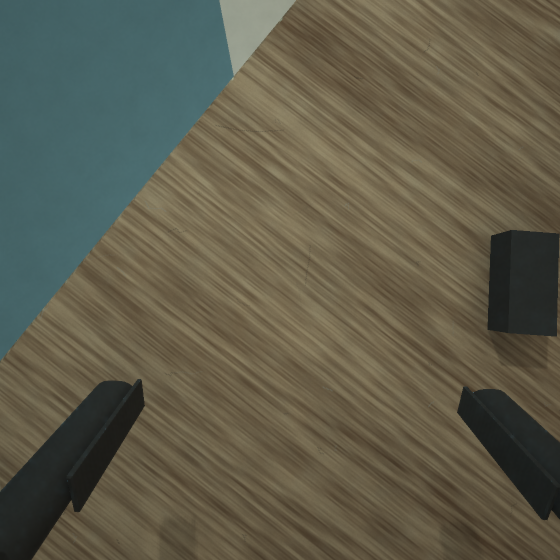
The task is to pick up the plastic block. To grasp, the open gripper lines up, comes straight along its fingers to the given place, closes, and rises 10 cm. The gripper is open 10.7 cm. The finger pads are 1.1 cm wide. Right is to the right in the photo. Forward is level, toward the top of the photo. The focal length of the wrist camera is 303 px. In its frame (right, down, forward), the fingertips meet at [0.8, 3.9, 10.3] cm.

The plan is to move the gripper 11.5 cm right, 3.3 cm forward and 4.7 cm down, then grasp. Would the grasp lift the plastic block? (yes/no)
yes

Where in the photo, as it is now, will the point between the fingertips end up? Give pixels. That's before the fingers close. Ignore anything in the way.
[522, 297]

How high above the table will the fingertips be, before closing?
0.7 cm
